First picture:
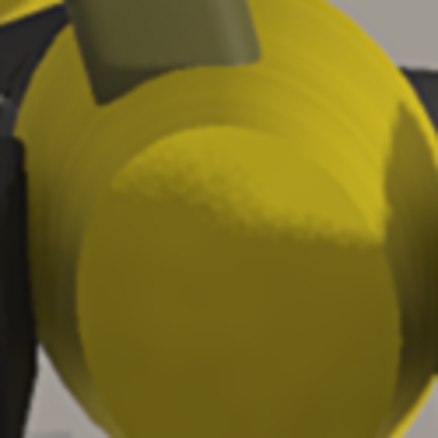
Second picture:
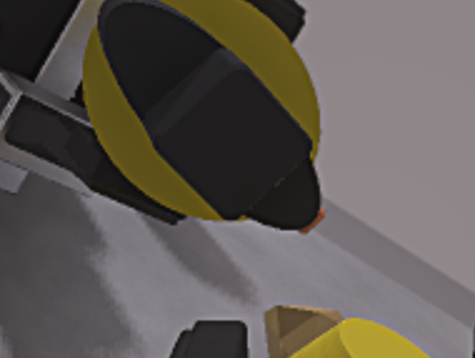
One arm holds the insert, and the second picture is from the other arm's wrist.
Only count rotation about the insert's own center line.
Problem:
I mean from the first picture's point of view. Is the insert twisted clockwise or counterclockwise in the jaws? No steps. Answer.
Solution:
counterclockwise
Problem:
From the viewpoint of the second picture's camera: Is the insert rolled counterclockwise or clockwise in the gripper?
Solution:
clockwise
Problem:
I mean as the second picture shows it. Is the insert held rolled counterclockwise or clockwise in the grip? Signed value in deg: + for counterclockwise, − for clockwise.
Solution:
-16
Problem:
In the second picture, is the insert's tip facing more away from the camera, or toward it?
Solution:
toward
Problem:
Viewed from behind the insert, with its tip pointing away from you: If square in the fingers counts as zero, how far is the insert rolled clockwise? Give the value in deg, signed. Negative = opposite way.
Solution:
-16
